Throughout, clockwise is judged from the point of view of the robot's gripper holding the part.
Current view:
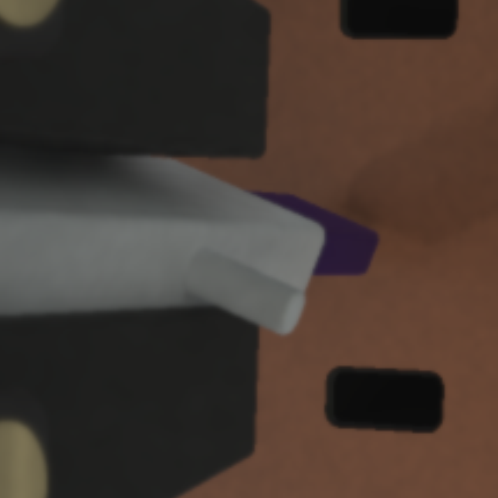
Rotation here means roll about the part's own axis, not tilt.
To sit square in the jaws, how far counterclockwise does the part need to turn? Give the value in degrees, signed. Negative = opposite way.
20
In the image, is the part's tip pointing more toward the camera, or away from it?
Away
